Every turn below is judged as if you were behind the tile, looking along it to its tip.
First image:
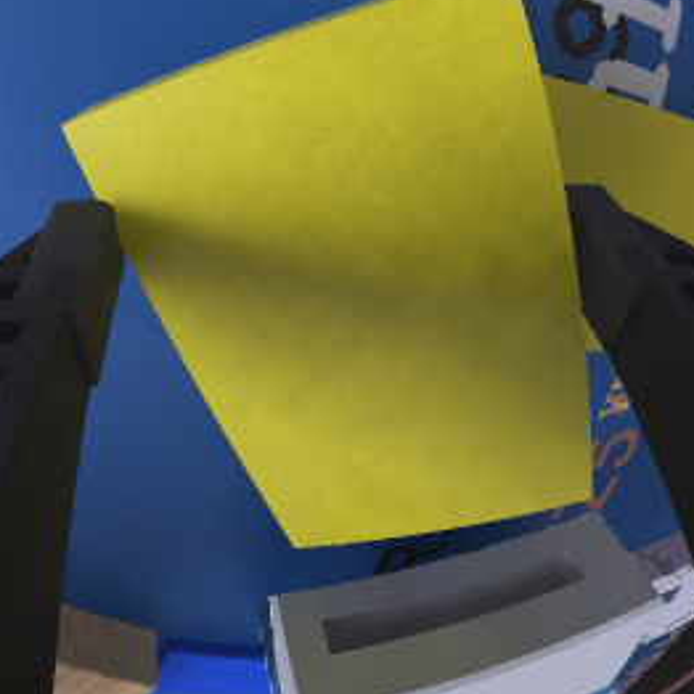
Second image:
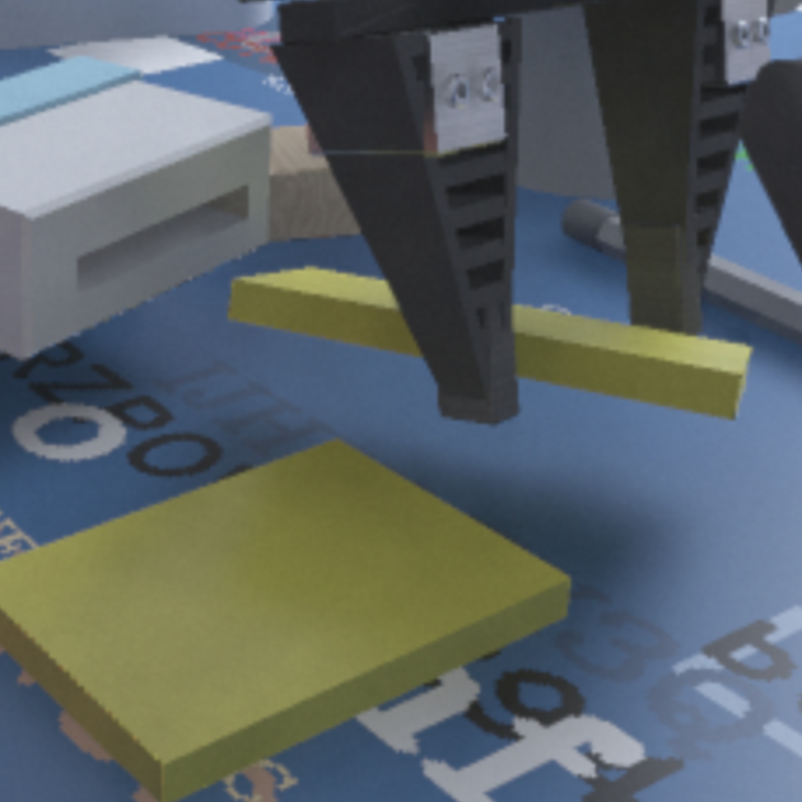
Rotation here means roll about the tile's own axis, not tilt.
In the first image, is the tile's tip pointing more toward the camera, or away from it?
Away
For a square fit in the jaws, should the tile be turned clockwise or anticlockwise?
Anticlockwise
